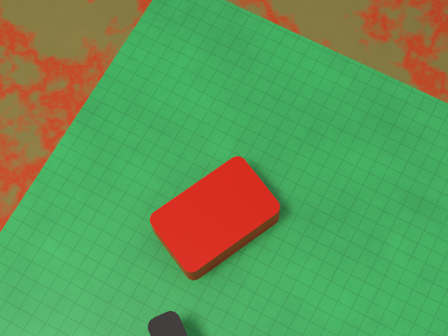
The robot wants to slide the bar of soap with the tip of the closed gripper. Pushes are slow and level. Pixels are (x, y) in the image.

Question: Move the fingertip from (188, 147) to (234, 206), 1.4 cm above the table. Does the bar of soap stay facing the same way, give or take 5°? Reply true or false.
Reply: false

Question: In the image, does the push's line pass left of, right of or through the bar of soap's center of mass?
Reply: Right of it

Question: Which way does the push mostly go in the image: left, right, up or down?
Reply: down
